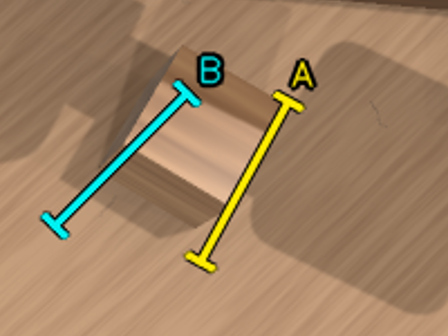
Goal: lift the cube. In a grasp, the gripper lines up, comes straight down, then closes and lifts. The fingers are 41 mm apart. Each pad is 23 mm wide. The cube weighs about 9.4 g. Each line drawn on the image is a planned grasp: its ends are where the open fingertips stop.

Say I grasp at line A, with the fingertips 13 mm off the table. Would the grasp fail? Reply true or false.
false
